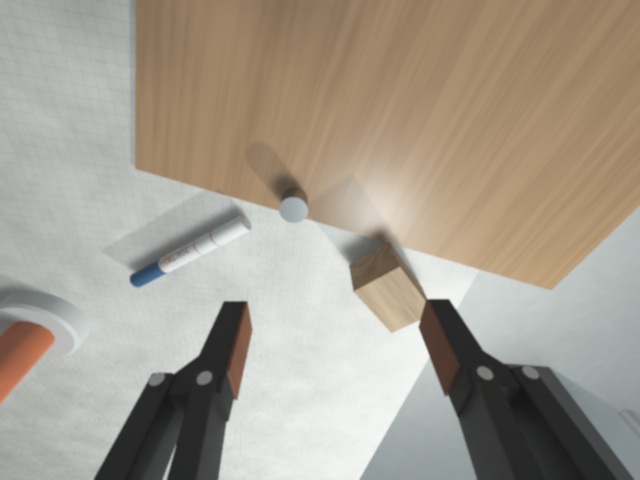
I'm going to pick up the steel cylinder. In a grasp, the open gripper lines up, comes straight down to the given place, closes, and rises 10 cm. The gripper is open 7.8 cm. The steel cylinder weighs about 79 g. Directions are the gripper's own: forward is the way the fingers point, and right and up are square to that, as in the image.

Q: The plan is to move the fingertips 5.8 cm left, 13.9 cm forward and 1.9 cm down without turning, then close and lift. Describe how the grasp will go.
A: A finger hits the steel cylinder on the way in.

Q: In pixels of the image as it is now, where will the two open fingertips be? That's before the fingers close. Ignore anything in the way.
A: [216, 212] and [304, 211]

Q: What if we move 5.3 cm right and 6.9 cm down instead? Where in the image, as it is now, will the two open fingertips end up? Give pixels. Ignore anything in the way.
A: [355, 396] and [486, 394]

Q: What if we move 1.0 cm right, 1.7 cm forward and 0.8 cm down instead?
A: [277, 301] and [427, 299]

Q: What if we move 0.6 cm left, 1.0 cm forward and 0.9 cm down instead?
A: [244, 312] and [400, 310]

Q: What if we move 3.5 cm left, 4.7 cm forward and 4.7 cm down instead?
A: [219, 312] and [334, 310]
